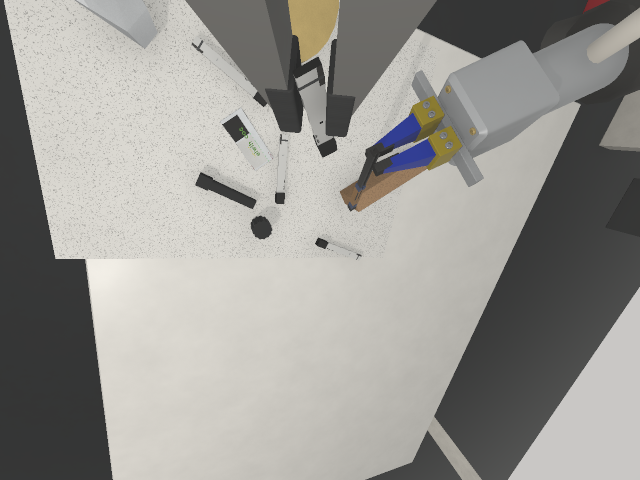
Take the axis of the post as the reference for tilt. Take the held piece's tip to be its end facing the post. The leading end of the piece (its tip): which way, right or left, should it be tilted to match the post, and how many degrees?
Left, 3°
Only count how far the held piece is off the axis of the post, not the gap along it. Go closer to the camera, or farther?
Farther.
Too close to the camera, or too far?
Too close.
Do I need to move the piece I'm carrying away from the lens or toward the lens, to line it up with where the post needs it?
I need to move it away from the lens.
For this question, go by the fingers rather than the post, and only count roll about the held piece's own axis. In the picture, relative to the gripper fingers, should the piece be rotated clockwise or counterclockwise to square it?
It should be rotated clockwise.
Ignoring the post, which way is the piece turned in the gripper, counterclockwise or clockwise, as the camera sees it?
It's turned counterclockwise in the gripper.
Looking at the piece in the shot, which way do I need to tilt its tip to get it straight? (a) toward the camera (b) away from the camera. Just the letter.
a
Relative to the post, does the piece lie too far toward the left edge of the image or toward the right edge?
It lies too far toward the left edge.
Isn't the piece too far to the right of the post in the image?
No
